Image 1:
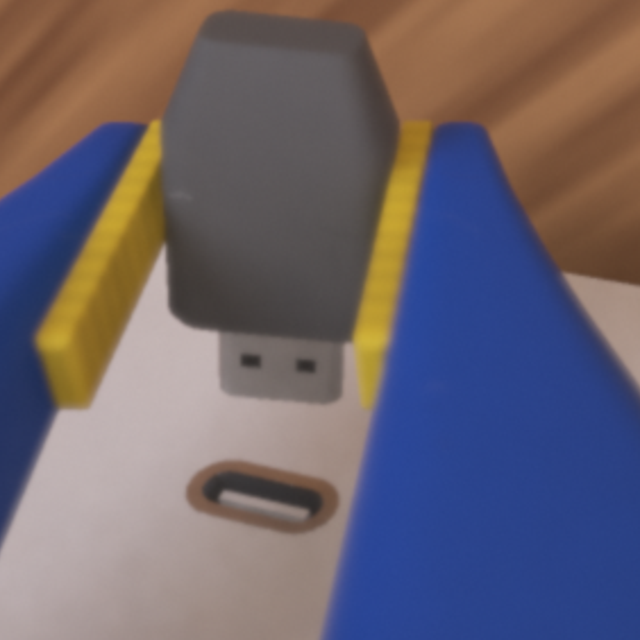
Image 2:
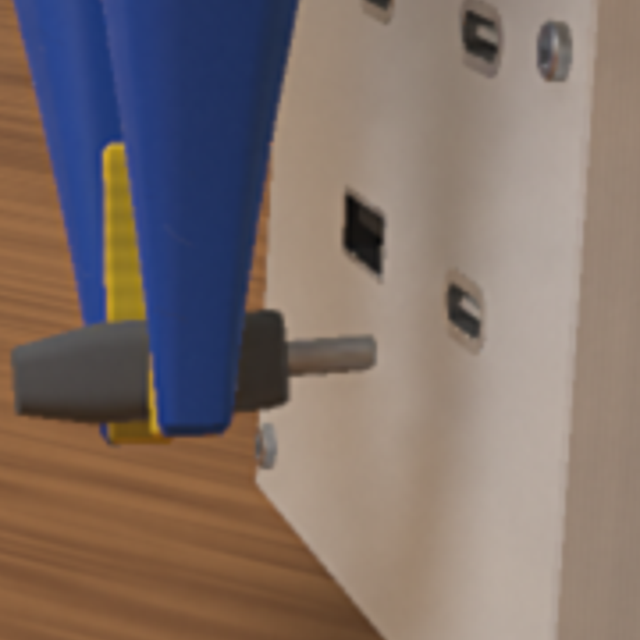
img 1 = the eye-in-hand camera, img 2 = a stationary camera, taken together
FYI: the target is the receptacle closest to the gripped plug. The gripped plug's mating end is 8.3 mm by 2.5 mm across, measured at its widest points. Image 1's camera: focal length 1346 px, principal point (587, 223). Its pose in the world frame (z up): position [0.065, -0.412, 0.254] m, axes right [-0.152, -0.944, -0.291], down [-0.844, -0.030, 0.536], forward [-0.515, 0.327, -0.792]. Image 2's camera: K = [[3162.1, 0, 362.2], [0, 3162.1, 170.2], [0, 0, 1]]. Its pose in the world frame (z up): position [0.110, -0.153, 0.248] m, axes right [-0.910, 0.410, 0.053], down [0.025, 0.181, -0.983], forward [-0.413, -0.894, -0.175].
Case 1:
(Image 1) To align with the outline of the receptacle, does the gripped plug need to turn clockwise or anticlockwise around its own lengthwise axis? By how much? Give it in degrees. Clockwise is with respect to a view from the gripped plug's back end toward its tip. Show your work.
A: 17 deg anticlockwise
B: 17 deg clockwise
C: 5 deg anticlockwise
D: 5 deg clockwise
Across its tip, its midline runs from (221, 386) to (341, 396)
Matched to the receptacle, that would run from (227, 375) to (336, 407)
So it's rolled about 17° anticlockwise
Final answer: B
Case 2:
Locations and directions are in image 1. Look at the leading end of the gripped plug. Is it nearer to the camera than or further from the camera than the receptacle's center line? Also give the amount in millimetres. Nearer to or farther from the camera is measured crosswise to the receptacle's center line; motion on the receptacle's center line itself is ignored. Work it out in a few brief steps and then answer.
Image 1: tip at (281, 391), receptacle at (262, 496)
Image 2: tip at (369, 352), receptacle at (463, 311)
Let g be the gap along the axis, d the offset away from image 1's camera, and s the offset to the right in image 1
s ≈ 2.5 mm
In image 1 it looks 6.6 mm out along the axis: 0.72 g + 0.69 d - 0.01 s = 6.6
In image 2 it looks 7.2 mm out along the axis: 0.96 g - 0.11 d + 0.28 s = 7.2
Solving: g = 7.0 mm, d = 2.3 mm
Final answer: Further, 2.3 mm
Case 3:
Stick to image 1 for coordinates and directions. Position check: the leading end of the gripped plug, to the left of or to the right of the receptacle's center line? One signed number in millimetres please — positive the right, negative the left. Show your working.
Tip at (281, 391), receptacle at (262, 496)
Gap along the axis ≈ 7.0 mm
Pushed straight in, it lands at (294, 466)
Its miss has a component of 36.6 px to the right
Scale that way ≈ 14.69 px/mm
Offset = 36.6 / 14.69 = 2.5 mm
Final answer: 2.5
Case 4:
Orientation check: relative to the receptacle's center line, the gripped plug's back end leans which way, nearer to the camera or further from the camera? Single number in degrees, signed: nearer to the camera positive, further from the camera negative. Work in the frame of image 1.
-1
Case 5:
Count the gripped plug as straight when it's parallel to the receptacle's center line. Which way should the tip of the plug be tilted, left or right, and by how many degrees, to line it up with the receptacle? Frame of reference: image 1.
Right, 7 degrees
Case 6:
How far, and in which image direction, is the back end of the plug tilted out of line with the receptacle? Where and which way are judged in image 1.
7° to the right
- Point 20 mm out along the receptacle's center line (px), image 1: (218, 263)
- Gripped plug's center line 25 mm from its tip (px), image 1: (282, 56)
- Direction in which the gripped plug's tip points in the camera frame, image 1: [-0.12, 0.86, 0.50]
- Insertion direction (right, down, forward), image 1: [0.00, 0.83, 0.56]
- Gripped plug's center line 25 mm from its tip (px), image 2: (36, 379)
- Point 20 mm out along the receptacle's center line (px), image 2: (204, 313)
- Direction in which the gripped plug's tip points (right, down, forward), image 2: [0.98, -0.07, 0.16]
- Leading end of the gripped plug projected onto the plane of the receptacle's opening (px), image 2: (458, 351)
